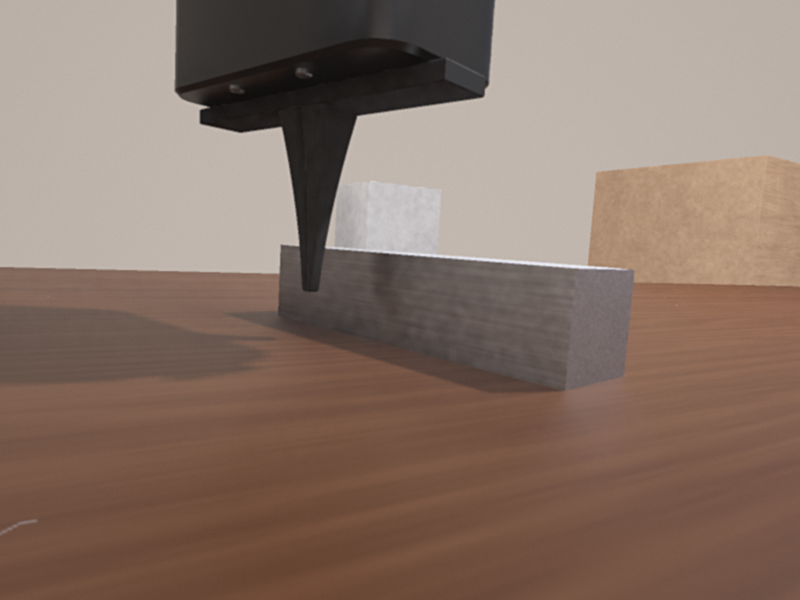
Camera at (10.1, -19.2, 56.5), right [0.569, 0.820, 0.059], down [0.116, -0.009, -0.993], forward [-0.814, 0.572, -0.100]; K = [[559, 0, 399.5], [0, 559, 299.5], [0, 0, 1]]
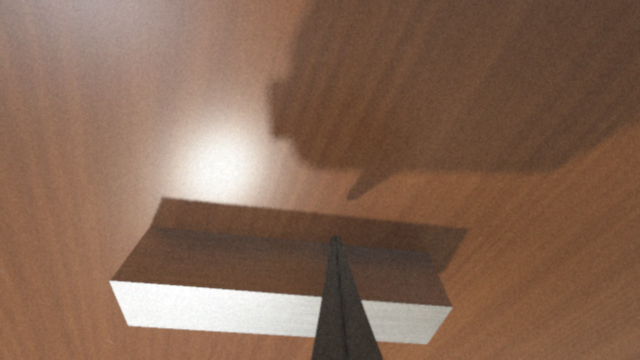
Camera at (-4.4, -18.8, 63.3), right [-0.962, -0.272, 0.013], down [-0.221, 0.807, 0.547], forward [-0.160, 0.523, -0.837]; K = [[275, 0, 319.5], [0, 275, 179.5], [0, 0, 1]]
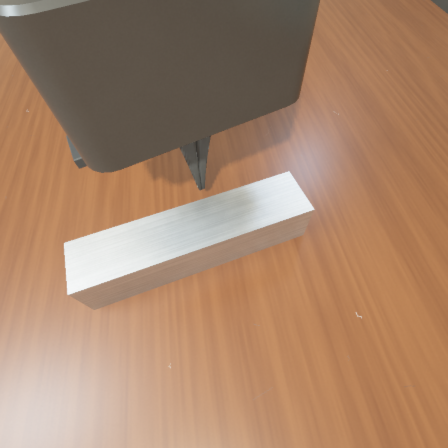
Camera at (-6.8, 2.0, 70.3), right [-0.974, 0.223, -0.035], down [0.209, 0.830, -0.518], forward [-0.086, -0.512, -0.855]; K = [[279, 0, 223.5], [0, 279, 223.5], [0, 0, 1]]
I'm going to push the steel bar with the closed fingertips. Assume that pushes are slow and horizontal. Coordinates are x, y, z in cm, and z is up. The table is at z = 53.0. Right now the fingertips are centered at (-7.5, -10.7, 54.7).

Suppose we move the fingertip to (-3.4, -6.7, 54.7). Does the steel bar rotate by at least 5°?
Yes

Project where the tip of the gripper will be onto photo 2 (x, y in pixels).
(229, 280)

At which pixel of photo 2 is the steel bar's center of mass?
(290, 286)

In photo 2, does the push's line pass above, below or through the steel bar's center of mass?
Above it

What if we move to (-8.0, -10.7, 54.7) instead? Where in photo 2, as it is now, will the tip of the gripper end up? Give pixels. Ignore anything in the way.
(346, 240)
